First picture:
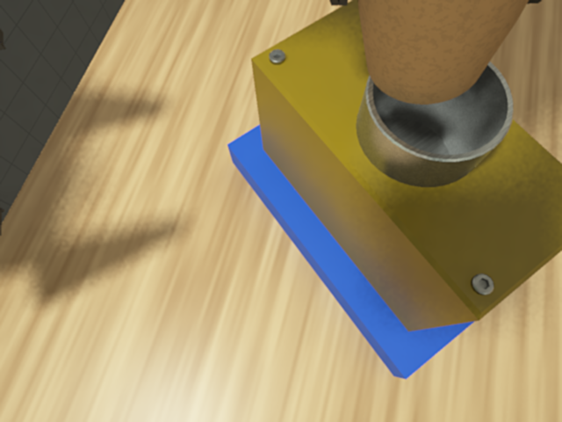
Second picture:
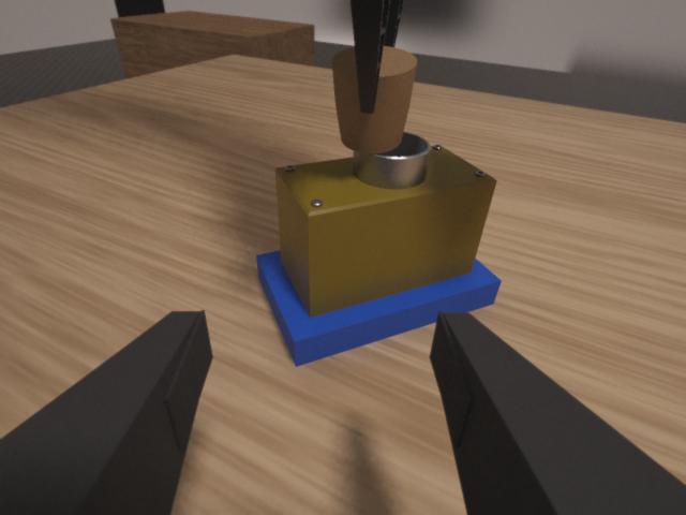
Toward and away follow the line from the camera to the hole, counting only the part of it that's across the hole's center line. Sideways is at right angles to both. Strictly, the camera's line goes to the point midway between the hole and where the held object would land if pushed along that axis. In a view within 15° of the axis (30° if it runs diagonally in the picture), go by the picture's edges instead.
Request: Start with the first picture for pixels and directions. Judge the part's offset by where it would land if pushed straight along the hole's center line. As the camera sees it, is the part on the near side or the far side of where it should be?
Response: the far side
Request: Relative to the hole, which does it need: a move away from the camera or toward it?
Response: toward
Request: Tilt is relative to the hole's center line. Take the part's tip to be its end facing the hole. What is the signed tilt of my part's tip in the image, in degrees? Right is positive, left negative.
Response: 8°
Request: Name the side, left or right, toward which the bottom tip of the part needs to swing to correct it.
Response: left
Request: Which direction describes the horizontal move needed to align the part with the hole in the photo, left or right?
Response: Right
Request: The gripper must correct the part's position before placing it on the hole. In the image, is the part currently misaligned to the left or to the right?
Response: To the left
